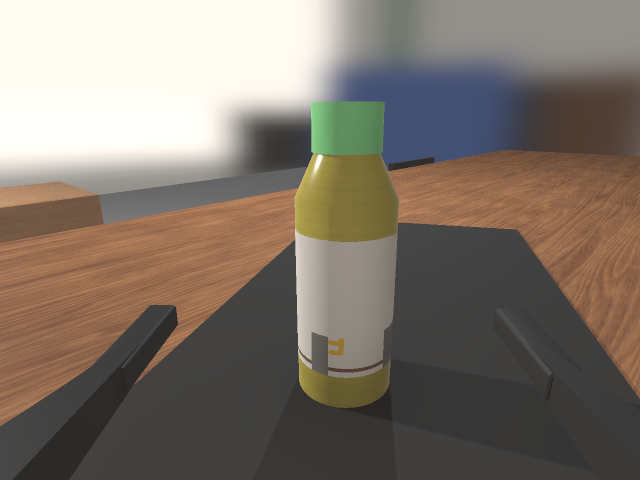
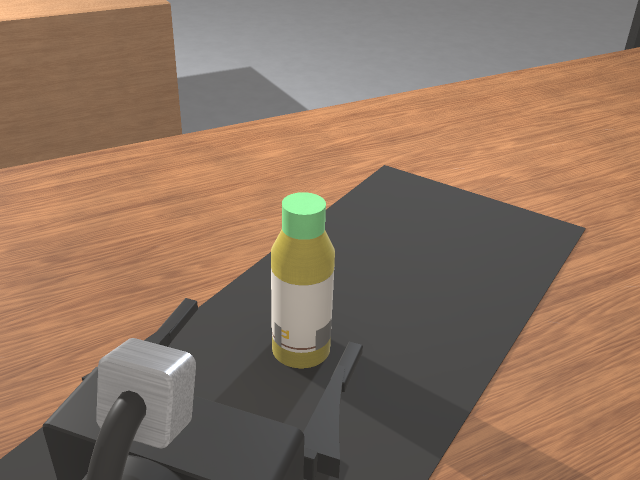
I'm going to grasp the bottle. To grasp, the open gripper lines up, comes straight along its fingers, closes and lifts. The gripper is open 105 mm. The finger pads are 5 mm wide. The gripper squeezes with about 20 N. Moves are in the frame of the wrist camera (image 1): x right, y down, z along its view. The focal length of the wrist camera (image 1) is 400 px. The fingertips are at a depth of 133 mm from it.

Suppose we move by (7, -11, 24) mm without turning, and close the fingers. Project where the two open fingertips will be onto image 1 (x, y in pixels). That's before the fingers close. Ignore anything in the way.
(217, 277) and (485, 278)

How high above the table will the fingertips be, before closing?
57 mm

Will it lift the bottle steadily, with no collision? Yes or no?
No
